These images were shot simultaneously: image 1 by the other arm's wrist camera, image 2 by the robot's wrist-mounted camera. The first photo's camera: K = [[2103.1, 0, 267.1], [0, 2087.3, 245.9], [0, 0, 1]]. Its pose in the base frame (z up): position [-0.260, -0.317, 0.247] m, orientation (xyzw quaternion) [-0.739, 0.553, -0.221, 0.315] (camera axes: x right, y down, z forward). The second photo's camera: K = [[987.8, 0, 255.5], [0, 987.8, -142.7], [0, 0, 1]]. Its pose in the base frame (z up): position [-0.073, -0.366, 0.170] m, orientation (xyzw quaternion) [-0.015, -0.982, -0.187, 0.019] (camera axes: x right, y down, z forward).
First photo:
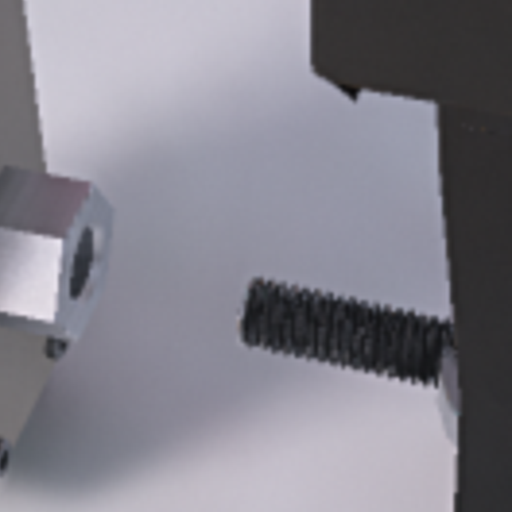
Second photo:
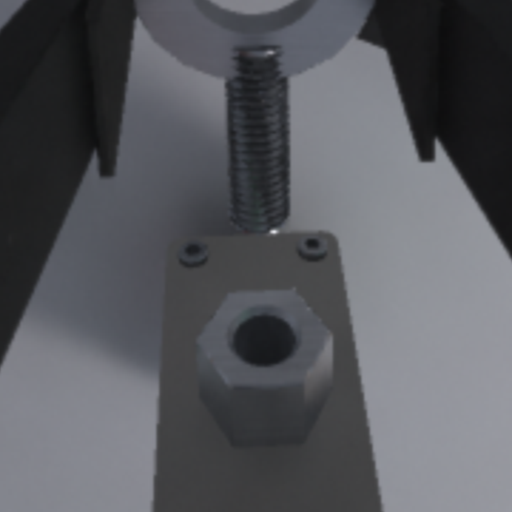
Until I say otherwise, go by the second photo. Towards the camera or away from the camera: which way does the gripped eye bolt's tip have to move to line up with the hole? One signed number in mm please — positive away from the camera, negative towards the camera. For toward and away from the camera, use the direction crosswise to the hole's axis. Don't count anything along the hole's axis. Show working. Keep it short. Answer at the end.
The second photo: tip at [259, 215], hole at [264, 335]
The first photo: tip at [246, 310], hole at [87, 263]
Let g be the gap along the axis, d the offset away from the second photo's camera, and s the offset to the right in the second photo
s ≈ -0.2 mm
In the second photo it looks 17.3 mm out along the axis: 0.68 g + 0.74 d = 17.3
In the first photo it looks 22.1 mm out along the axis: 0.95 g + 0.22 d - 0.21 s = 22.1
Solving: g = 22.6 mm, d = 2.6 mm
Answer: -2.6
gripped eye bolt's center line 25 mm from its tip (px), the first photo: [427, 350]
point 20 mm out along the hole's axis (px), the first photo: [228, 292]
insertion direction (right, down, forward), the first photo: [-0.96, -0.19, 0.22]
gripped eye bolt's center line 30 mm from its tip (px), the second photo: [256, 54]
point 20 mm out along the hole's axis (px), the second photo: [261, 240]
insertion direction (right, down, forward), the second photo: [0.02, 0.93, 0.37]
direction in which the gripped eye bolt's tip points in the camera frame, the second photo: [0.02, 0.94, 0.35]
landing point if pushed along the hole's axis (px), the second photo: [262, 321]
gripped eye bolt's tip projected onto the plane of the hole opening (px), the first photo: [89, 278]
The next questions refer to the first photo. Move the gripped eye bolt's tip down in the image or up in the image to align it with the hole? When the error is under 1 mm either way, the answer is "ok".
up
